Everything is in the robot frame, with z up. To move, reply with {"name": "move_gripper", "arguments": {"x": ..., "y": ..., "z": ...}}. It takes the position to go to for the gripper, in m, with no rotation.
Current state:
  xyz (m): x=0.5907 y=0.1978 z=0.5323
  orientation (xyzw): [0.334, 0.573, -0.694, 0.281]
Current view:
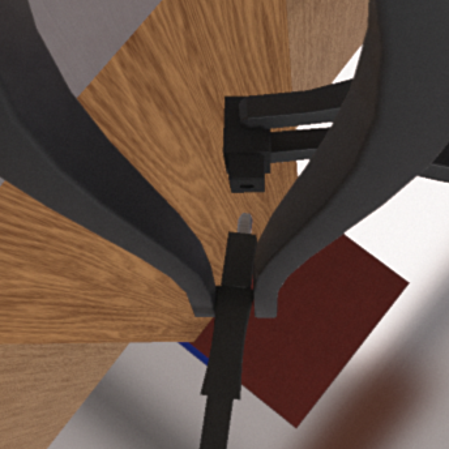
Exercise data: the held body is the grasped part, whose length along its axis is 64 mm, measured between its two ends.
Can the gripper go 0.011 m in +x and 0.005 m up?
{"name": "move_gripper", "arguments": {"x": 0.6017, "y": 0.1978, "z": 0.5373}}
